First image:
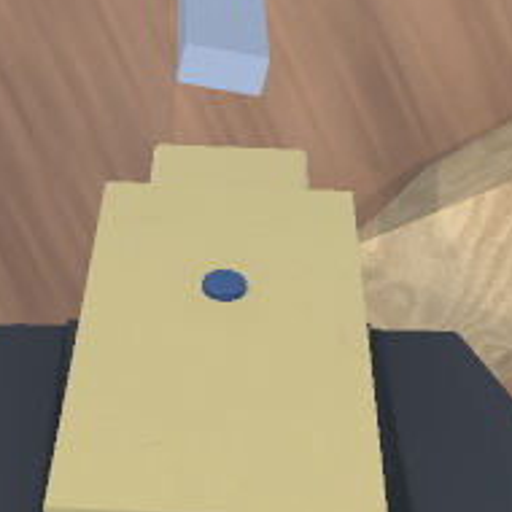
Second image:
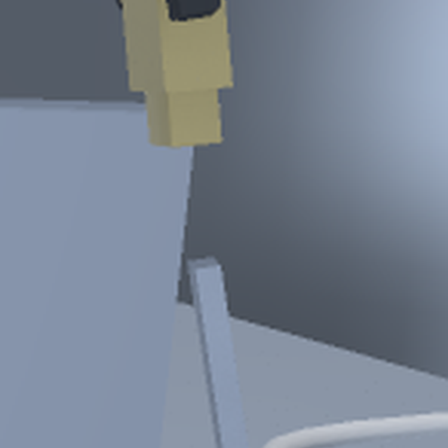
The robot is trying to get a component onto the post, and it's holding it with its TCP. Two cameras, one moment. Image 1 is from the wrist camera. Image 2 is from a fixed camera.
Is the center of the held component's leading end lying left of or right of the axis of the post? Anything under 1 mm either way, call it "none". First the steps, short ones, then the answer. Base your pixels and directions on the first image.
Leading end at x=229, y=191, post at x=223, y=70
Gap along the axis ≈ 21.1 mm
Pushed straight on, it lands at x=223, y=70
Its miss has a component of 0.1 px right
Scale that way ≈ 9.94 px/mm
Offset = 0.1 / 9.94 = 0.0 mm
Answer: none

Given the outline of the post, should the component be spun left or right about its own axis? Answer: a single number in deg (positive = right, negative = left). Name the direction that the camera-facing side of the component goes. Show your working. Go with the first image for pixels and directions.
Across its leading end, its midline runs from x=154, y=188 to x=304, y=194
Matched to the post, that would run from x=155, y=176 to x=303, y=207
So it's rolled about 11° left
Answer: 11

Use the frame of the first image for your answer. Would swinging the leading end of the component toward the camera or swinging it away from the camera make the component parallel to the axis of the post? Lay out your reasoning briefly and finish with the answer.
If it were straight, the component would be seen about 35° from end-on
It's seen about 30° from end-on
Its back end leans 35 - 30 = 5° toward the camera, so its leading end points away from the camera
Answer: Toward

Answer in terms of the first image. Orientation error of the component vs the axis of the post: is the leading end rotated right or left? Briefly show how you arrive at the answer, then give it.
Leading end at x=229, y=191
30 mm back along its center line: x=220, y=411
If it were straight, that would be at x=241, y=439
The difference has a component of 19.5 px left
At about 14.32 px/mm, that's 19.5 / 14.32 = 1.4 mm
Its back end leans asin(1.4 / 30) = 3° that way, so its leading end points right
Answer: Right

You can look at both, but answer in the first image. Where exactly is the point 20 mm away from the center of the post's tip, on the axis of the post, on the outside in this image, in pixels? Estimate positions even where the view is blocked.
x=228, y=184

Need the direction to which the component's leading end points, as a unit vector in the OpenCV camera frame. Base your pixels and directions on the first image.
[0.08, -0.33, 0.94]

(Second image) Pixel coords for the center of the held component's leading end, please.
x=185, y=143

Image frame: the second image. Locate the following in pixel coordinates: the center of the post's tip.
x=203, y=263

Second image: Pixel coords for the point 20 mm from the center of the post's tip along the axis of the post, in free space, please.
x=186, y=150

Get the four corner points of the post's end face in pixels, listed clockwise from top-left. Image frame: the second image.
x=187, y=261, x=212, y=257, x=220, y=265, x=194, y=269

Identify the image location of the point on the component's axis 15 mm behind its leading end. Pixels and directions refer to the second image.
x=177, y=58

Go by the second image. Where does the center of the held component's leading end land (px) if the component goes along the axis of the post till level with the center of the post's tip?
x=203, y=263
